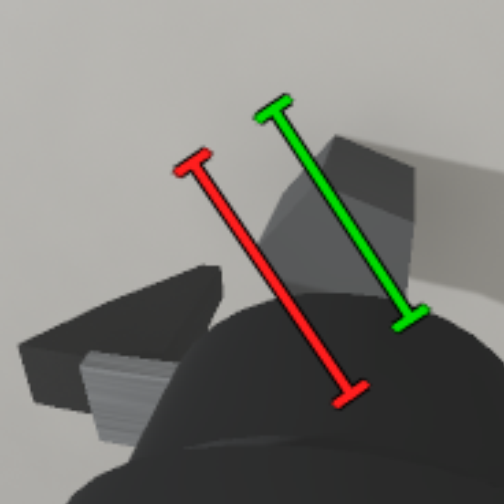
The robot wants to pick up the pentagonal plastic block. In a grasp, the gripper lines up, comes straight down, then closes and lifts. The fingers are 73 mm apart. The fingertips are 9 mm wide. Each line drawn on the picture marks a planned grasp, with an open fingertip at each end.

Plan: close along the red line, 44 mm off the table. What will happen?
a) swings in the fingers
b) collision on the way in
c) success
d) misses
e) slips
d
